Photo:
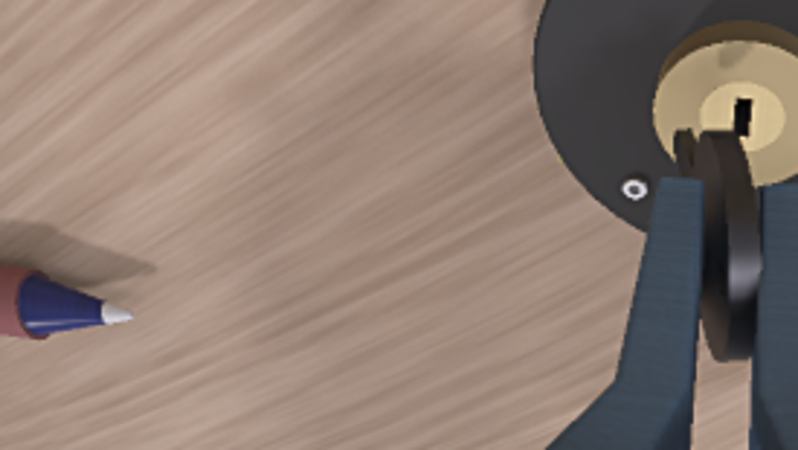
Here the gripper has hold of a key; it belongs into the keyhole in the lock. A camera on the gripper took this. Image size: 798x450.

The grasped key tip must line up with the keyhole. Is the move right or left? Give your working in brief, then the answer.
Tip at (680, 142), keyhole at (742, 117)
Gap along the axis ≈ 8.2 mm
Pushed straight in, it lands at (684, 112)
Its miss has a component of 57.9 px left
Scale that way ≈ 6.77 px/mm
Offset = 57.9 / 6.77 = 8.6 mm
Answer: Right

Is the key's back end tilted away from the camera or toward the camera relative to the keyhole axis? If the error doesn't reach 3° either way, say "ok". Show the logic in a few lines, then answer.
Tip at (680, 142)
30 mm back along its center line: (716, 229)
If it were straight, that would be at (661, 280)
The difference has a component of 47.5 px toward the camera
At about 6.27 px/mm, that's 47.5 / 6.27 = 7.6 mm
Its back end leans asin(7.6 / 30) = 15° that way, so its tip points away from the camera
Answer: Toward

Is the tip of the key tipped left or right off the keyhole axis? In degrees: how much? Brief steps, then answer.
Tip at (680, 142)
30 mm back along its center line: (716, 229)
If it were straight, that would be at (661, 280)
The difference has a component of 49.8 px right
At about 8.66 px/mm, that's 49.8 / 8.66 = 5.8 mm
Its back end leans asin(5.8 / 30) = 11° that way, so its tip points left
Answer: Left, 11°

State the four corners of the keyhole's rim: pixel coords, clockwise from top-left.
(735, 97), (753, 98), (749, 137), (732, 135)

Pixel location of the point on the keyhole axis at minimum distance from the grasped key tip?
(741, 148)
